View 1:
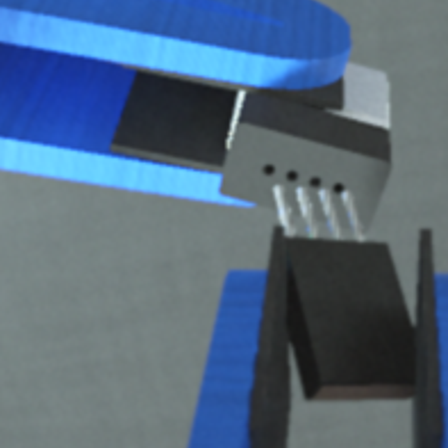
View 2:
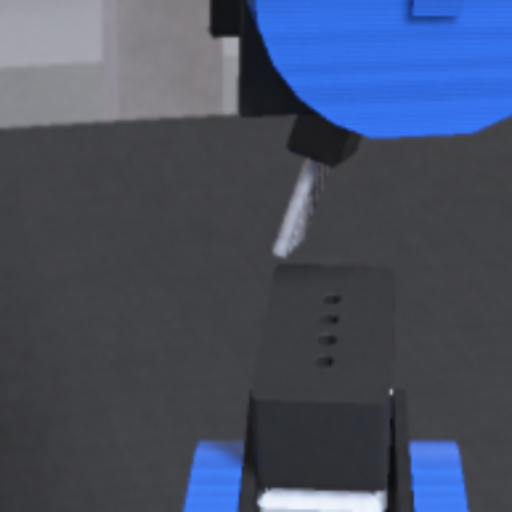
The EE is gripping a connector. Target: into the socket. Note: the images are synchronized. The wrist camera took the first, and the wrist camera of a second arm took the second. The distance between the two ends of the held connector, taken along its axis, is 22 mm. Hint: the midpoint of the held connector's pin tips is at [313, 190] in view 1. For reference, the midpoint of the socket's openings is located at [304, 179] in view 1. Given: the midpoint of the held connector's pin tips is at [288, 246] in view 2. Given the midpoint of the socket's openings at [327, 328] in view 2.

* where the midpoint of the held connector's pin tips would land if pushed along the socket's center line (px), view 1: [315, 159]
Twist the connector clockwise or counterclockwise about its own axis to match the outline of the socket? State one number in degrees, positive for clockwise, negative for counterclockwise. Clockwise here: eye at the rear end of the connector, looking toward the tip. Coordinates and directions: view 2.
-7
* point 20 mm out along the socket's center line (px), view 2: [325, 64]
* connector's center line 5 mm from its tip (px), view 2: [313, 177]
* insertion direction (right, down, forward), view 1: [0.00, -0.48, 0.88]
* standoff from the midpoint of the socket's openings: 6.4 mm
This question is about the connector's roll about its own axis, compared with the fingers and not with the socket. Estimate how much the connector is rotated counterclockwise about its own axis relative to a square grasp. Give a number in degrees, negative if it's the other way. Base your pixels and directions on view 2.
-27
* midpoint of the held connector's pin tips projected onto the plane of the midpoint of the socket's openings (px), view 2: [290, 323]
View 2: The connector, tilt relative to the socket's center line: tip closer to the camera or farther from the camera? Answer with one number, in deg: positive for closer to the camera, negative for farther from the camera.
20
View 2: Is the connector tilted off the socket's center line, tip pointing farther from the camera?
no
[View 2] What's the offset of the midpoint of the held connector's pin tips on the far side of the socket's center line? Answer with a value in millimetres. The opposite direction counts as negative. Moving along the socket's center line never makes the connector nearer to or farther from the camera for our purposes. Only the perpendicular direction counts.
0.7
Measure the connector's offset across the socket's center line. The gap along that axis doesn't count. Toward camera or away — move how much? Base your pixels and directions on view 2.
0.7 mm toward the camera.
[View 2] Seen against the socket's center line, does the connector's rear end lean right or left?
right
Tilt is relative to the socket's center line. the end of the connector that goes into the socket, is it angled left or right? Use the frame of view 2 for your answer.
left
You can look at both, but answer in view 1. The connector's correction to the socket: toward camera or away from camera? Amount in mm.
Away from camera, 2.5 mm.
